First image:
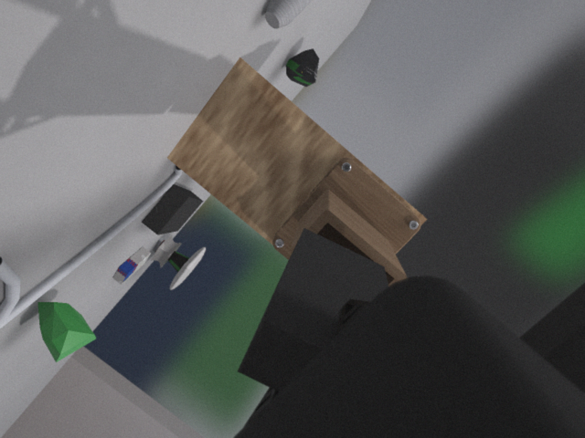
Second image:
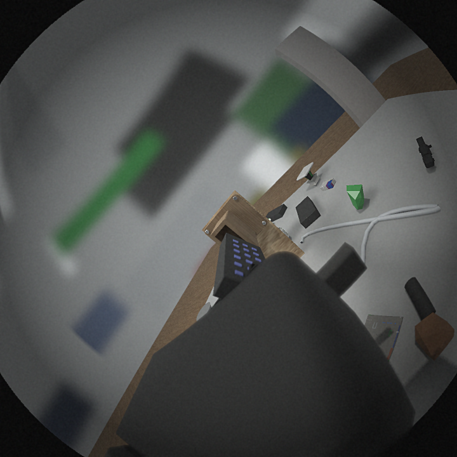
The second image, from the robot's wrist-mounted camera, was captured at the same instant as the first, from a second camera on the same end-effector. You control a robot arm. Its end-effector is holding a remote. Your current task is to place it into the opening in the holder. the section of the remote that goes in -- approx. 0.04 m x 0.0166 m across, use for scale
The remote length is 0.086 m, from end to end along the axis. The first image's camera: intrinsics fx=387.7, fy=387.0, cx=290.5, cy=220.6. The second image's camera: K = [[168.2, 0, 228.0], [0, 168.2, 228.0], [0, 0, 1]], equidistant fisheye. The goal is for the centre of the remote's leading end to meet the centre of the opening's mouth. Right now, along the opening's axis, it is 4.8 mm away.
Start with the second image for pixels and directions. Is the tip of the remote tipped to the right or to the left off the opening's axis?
left

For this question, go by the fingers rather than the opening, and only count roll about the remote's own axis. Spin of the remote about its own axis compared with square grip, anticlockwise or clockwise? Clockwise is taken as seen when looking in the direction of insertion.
anticlockwise

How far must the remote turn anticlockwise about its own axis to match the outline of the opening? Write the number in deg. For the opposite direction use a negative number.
-15

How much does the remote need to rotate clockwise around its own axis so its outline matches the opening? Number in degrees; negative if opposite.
15

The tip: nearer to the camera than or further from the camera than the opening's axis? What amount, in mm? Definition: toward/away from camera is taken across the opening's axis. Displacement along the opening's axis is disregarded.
further, 3 mm

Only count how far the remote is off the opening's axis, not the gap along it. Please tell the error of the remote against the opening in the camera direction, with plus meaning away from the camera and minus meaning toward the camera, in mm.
+3 mm

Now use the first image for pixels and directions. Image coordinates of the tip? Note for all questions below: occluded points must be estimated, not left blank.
[336, 262]

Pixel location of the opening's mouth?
[348, 264]

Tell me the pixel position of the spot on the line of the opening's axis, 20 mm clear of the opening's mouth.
[350, 280]

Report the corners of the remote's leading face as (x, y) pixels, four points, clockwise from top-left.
[305, 229], [382, 266], [366, 294], [291, 257]

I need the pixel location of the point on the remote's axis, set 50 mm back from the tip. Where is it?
[329, 313]

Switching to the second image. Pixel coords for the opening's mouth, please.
[234, 242]

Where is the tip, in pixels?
[240, 246]

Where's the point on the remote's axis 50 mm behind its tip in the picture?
[243, 269]

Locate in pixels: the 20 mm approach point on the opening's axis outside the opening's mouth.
[234, 249]

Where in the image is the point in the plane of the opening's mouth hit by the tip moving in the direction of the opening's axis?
[240, 245]

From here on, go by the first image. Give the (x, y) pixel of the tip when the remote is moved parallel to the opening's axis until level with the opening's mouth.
[335, 258]
